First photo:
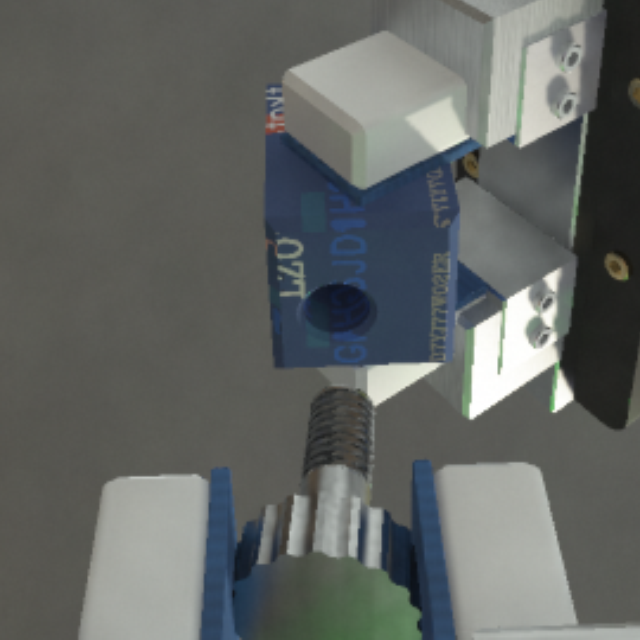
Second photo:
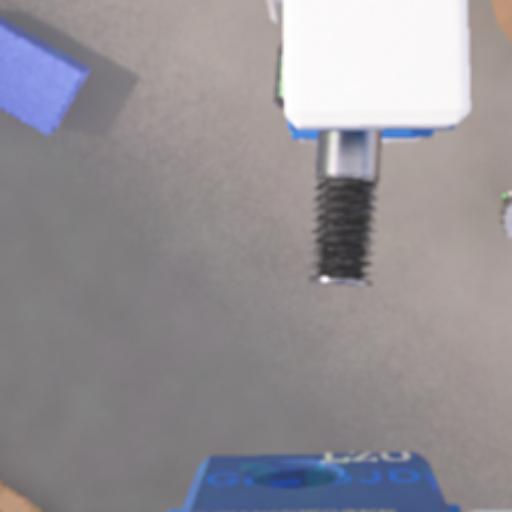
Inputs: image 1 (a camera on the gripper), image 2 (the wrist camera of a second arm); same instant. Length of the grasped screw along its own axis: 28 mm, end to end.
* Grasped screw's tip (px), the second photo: (340, 284)
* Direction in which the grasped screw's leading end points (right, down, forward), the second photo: [-0.07, 0.97, -0.23]
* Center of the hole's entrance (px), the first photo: (337, 313)
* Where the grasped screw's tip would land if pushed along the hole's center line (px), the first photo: (335, 283)
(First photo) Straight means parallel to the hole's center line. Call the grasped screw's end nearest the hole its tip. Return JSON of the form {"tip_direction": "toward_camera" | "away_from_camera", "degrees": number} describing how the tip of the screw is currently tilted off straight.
{"tip_direction": "away_from_camera", "degrees": 5}
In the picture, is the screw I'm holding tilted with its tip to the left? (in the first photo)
No
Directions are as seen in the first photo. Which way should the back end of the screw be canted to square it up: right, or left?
It should be canted right.
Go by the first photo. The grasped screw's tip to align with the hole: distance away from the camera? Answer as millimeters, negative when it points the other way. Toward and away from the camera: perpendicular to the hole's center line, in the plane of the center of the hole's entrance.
+5.6
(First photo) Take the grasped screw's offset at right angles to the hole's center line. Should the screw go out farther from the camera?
Yes
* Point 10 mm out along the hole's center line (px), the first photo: (340, 368)
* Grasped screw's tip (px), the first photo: (343, 407)
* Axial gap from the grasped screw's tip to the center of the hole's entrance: 21.1 mm
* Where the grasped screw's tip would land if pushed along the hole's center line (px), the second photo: (343, 471)
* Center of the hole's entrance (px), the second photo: (294, 473)
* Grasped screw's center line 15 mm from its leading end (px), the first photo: (333, 511)
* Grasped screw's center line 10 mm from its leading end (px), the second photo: (345, 198)
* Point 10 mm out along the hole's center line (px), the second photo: (293, 383)
